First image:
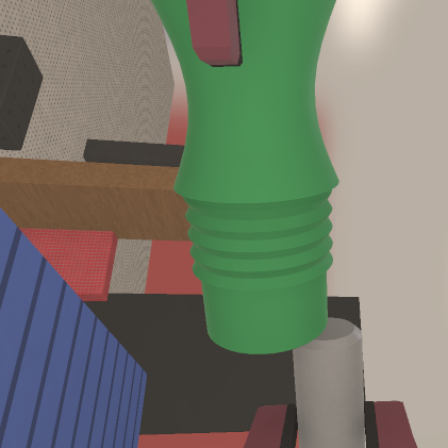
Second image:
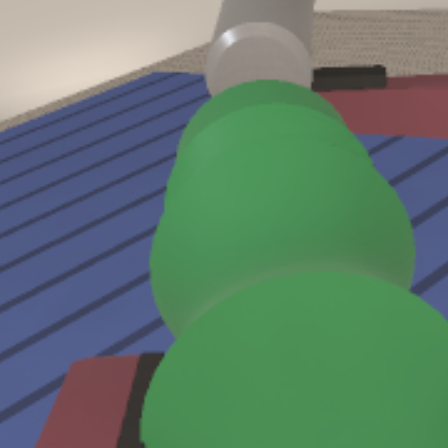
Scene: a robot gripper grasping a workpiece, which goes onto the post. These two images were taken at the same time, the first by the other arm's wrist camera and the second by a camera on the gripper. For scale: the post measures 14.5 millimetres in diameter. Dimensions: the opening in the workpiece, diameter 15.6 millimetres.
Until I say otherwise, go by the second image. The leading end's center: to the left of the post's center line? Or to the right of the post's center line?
Right

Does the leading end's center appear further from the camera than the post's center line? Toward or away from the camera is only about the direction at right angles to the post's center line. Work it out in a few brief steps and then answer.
The second image: leading end at (265, 163), post at (258, 76)
The first image: leading end at (268, 322), post at (326, 328)
Let g be the gap along the axis, d the offset away from the second image's camera, and s the offset to the right in the second image
s ≈ 2.4 mm
In the second image it looks 11.4 mm out along the axis: 0.35 g + 0.94 d - 0.02 s = 11.4
In the first image it looks 1.8 mm out along the axis: 0.92 g + 0.08 d - 0.39 s = 1.8
Solving: g = 2.0 mm, d = 11.4 mm
So: Yes

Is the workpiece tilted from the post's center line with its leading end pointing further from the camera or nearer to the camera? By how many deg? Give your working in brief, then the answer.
Leading end at (265, 163)
50 mm back along its center line: (304, 370)
If it were straight, that would be at (243, 389)
The difference has a component of 22.4 px nearer to the camera
At about 9.36 px/mm, that's 22.4 / 9.36 = 2.4 mm
Its tail end leans asin(2.4 / 50) = 3° that way, so its leading end points further from the camera
So: 3 degrees further

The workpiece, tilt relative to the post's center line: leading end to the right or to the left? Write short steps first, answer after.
Leading end at (265, 163)
50 mm back along its center line: (304, 370)
If it were straight, that would be at (243, 389)
The difference has a component of 58.2 px to the right
At about 10.84 px/mm, that's 58.2 / 10.84 = 5.4 mm
Its tail end leans asin(5.4 / 50) = 6° that way, so its leading end points to the left
So: Left
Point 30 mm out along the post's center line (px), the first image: (319, 181)
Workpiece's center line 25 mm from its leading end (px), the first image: (259, 203)
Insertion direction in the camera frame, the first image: [0.03, 0.96, 0.26]
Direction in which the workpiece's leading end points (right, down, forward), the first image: [0.00, 0.93, 0.37]
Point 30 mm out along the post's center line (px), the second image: (244, 172)
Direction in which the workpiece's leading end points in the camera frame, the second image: [-0.13, -0.26, 0.96]
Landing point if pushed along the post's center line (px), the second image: (266, 157)
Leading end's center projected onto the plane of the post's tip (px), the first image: (269, 331)
